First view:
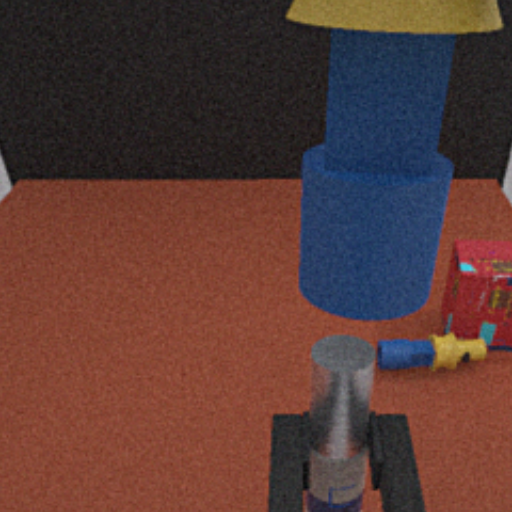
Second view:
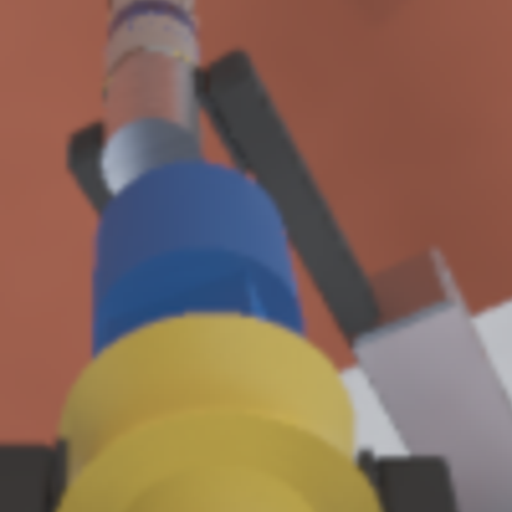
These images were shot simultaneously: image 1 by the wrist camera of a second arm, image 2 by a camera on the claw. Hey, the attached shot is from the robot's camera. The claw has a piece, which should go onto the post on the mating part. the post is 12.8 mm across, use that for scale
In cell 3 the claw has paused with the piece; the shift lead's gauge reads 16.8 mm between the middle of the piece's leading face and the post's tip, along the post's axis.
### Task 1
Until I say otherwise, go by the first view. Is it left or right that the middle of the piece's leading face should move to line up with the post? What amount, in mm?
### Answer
2.7 mm left

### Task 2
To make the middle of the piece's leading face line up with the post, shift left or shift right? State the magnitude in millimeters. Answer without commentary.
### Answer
2.7 mm left

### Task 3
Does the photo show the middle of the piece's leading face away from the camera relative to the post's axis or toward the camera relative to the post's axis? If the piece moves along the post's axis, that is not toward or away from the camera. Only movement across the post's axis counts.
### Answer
toward
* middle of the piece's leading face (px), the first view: [363, 287]
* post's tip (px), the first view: [343, 352]
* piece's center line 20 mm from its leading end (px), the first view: [376, 169]
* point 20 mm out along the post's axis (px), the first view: [349, 259]
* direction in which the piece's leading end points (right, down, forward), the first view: [-0.03, 0.79, 0.61]
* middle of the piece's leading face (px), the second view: [189, 247]
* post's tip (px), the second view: [153, 164]
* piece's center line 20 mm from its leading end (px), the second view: [197, 335]
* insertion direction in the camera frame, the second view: [0.03, -0.55, 0.84]
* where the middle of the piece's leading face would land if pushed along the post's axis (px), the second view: [185, 185]
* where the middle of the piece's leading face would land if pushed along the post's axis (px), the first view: [356, 366]

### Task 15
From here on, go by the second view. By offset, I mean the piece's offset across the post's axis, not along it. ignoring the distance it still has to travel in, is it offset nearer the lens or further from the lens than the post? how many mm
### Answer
further from the lens, 3.1 mm

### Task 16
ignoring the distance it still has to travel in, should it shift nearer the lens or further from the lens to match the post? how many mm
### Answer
nearer the lens, 3.1 mm

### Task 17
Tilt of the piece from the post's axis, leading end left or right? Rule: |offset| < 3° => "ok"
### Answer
ok
